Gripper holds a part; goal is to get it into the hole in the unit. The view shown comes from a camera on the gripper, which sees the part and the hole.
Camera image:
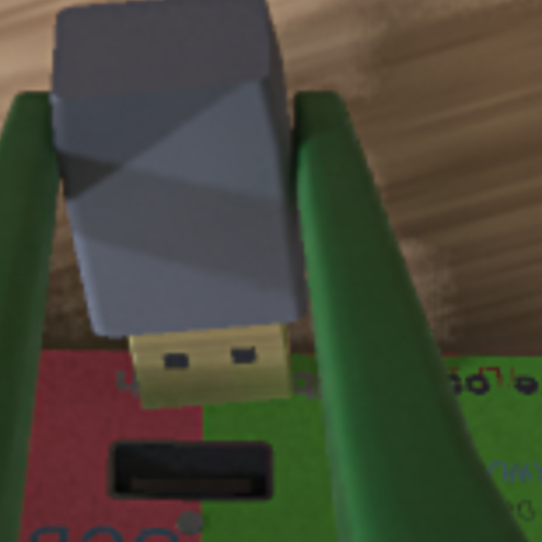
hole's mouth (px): [190, 470]
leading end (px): [217, 382]
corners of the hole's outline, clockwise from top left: [114, 444], [267, 446], [268, 496], [112, 494]
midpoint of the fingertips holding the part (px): [178, 117]
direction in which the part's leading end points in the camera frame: [0.12, 0.80, 0.59]
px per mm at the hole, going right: 12.4
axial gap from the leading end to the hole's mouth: 7 mm
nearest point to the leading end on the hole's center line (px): [190, 415]
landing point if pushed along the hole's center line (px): [216, 437]
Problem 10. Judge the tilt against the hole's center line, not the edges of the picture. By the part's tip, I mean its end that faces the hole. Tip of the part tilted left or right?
Right
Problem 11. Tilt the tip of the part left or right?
Left
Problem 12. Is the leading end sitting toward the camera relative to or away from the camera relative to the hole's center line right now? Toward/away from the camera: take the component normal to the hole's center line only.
away
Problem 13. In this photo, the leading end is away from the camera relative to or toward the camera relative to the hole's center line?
away
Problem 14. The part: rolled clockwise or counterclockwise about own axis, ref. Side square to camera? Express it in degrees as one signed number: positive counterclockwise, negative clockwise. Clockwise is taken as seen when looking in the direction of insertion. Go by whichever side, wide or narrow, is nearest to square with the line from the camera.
-7
